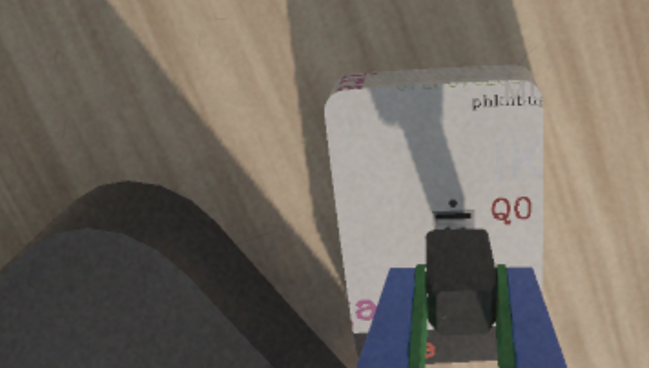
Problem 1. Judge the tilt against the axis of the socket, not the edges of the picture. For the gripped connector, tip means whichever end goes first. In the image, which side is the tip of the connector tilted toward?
Left
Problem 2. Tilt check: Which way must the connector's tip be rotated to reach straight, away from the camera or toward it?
The tip must be rotated 2° toward the camera.
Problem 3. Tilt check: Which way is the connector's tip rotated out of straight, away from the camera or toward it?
The tip is rotated 2° away from the camera.
